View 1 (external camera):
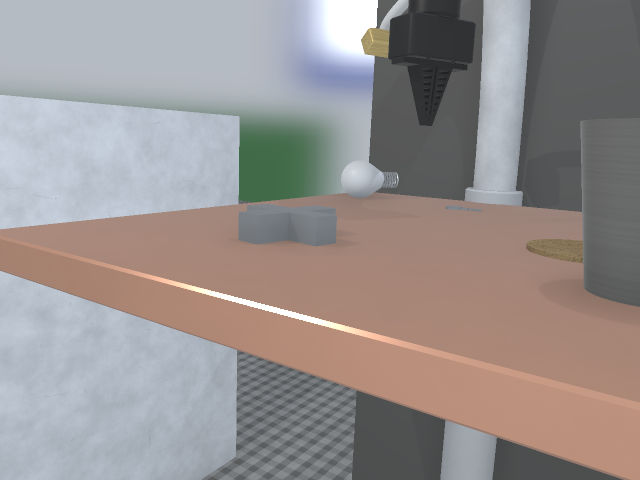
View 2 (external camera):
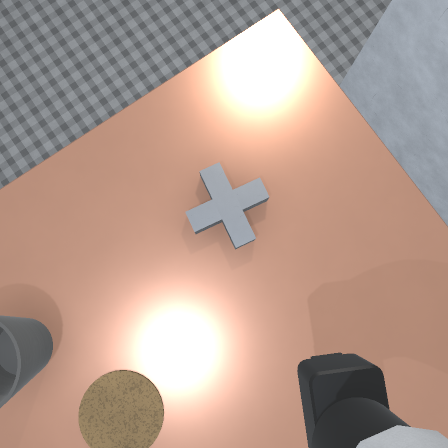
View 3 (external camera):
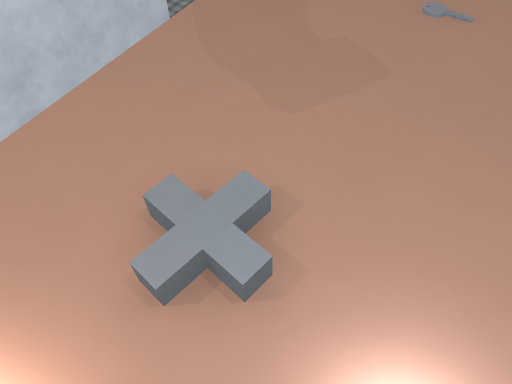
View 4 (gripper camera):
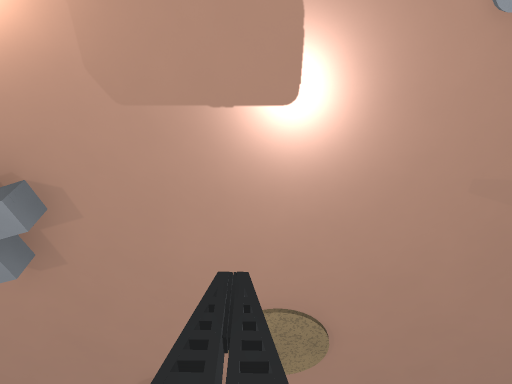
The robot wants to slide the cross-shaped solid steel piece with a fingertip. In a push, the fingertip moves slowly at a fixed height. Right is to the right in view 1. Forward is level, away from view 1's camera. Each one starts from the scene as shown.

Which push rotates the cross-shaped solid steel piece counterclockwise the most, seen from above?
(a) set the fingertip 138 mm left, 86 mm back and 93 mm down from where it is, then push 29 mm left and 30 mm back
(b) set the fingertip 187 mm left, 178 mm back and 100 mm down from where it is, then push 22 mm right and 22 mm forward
(a)

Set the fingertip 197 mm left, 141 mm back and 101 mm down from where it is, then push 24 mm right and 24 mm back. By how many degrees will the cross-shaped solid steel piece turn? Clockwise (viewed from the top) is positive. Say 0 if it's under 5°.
-21

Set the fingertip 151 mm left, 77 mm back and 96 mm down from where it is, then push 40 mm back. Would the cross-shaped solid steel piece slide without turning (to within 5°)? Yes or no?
No

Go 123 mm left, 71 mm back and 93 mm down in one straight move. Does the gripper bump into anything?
No

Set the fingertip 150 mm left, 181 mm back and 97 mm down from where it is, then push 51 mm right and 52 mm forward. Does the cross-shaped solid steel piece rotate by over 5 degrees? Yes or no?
Yes

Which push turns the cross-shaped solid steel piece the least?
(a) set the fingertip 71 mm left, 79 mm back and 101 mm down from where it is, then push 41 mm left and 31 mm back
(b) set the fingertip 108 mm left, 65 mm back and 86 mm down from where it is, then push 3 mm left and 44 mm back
(a)
